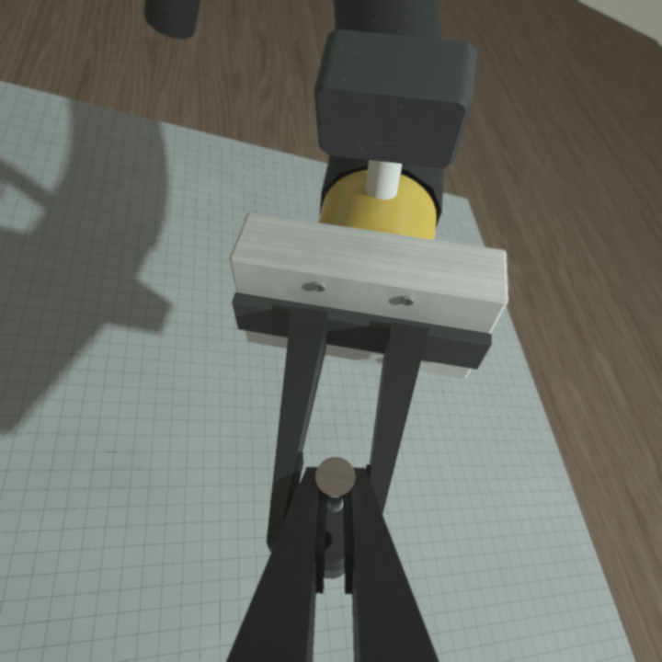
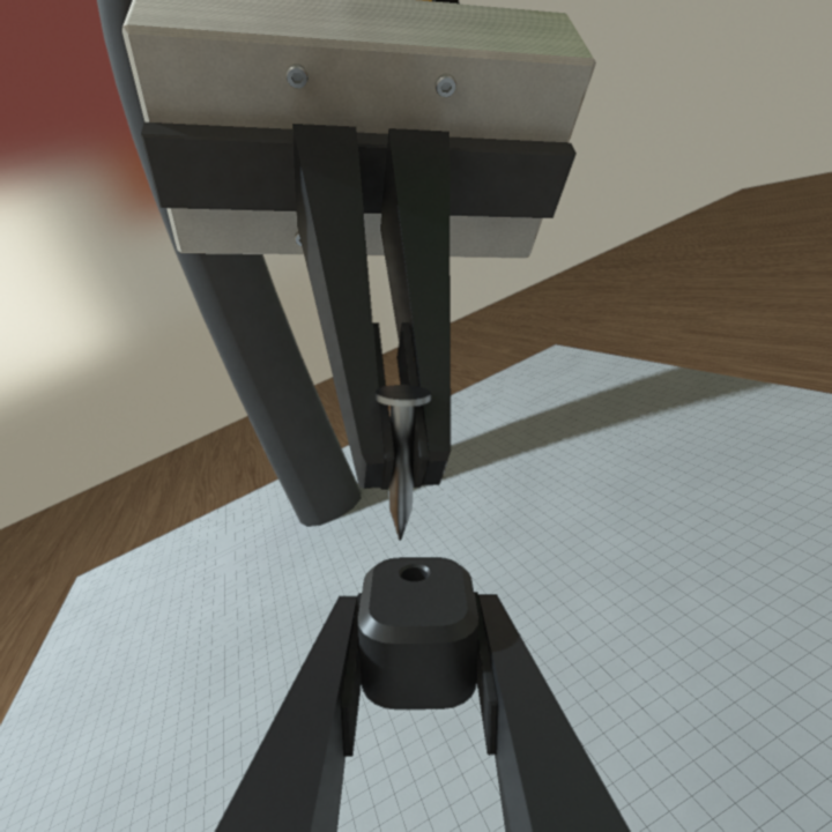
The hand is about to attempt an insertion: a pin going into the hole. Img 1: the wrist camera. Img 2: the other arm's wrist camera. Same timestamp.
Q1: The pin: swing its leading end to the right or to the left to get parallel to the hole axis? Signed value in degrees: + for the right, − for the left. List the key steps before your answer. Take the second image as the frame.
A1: Leading end at (400,539)
20 mm back along its center line: (402,437)
If it were straight, that would be at (397,437)
The difference has a component of 4.5 px to the right
At about 5.76 px/mm, that's 4.5 / 5.76 = 0.8 mm
Its rear end leans asin(0.8 / 20) = 2° that way, so its leading end points to the left
Final answer: 2
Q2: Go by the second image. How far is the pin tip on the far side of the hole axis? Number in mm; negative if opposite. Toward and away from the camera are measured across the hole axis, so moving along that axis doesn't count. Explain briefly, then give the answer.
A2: The second image: leading end at (400,539), hole at (414,572)
The first image: leading end at (335,510), hole at (321,538)
Let g be the gap along the axis, d the offset away from the second image's camera, and s the offset to the right in the second image
s ≈ -2.6 mm
In the second image it looks 5.9 mm out along the axis: 0.84 g + 0.54 d + 0.01 s = 5.9
In the first image it looks 7.6 mm out along the axis: 0.21 g - 0.97 d + 0.08 s = 7.6
Solving: g = 10.7 mm, d = -5.7 mm
Final answer: -5.7
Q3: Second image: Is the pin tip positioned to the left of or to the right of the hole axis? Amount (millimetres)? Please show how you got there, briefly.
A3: Leading end at (400,539), hole at (414,572)
Gap along the axis ≈ 10.7 mm
Pushed straight in, it lands at (401,589)
Its miss has a component of 13.4 px to the left
Scale that way ≈ 5.17 px/mm
Offset = 13.4 / 5.17 = 2.6 mm
Final answer: 2.6 mm left
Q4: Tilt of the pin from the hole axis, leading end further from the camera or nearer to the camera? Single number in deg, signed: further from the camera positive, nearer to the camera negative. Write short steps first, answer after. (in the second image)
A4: If it were straight, the pin would be seen about 60° from end-on
It's seen about 60° from end-on
Its rear end leans 60 - 60 = 0°
Final answer: 0
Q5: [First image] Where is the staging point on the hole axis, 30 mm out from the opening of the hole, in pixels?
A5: (324,510)
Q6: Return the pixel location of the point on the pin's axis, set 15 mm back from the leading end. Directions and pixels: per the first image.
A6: (335,493)
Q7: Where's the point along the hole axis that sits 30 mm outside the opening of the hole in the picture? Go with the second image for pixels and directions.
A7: (412,429)
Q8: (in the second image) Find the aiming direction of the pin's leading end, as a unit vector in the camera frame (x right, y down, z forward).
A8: [-0.02, 0.95, 0.30]
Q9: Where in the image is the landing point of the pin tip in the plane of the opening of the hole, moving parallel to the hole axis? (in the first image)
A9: (333,520)
